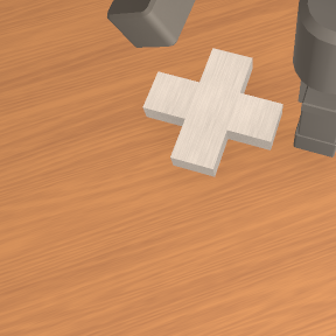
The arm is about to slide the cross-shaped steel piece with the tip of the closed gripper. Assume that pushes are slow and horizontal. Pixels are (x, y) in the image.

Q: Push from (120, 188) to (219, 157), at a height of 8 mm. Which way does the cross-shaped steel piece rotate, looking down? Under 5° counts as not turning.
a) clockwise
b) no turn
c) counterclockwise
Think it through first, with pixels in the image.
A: In the image, it goes mostly right.
The center of mass is at (213, 110).
The push's line passes below the center of mass.
Pushing right, below the center of mass, turns it counterclockwise.
Answer: c
